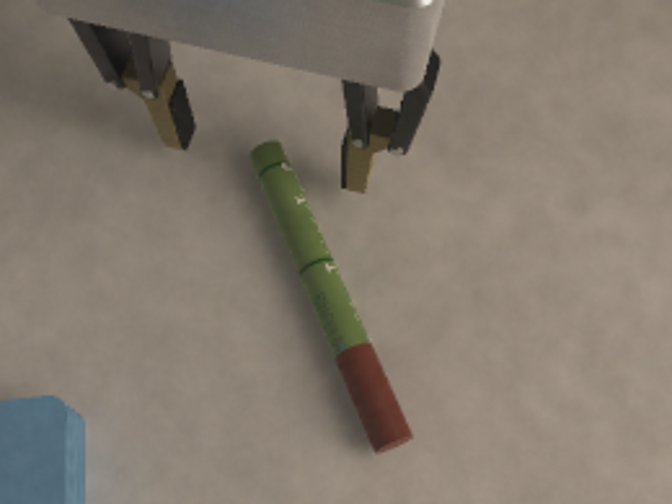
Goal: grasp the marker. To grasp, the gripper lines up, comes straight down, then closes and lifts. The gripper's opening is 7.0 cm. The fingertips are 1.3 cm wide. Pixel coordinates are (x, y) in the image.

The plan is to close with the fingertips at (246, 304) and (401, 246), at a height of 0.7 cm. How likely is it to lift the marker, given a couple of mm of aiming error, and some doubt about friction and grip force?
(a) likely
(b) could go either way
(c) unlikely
a
